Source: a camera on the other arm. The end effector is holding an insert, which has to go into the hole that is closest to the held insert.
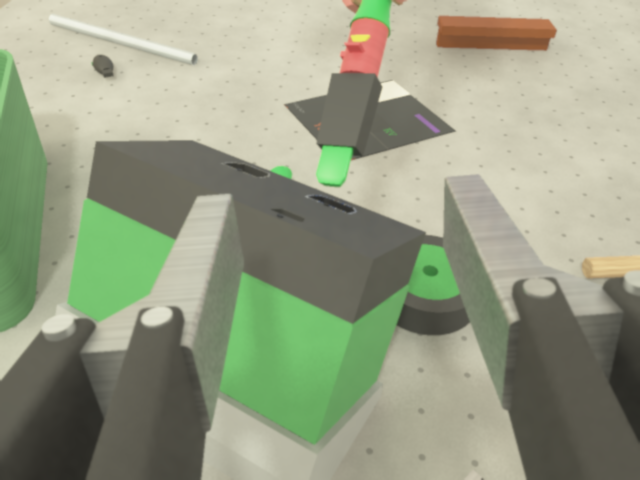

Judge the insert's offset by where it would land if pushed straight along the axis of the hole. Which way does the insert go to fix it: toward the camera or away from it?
Toward the camera, 2.7 mm.
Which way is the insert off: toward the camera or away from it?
Away from the camera, 2.7 mm.
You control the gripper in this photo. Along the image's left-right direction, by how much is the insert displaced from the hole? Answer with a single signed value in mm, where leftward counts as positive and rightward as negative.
-9.8 mm
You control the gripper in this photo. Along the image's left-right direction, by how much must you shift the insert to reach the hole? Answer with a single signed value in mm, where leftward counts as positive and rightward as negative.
+9.8 mm
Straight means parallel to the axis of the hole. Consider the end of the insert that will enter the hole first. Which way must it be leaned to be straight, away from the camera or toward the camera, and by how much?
Away from the camera, 29.8°
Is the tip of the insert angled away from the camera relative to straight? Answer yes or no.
no
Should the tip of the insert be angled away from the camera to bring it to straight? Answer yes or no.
yes
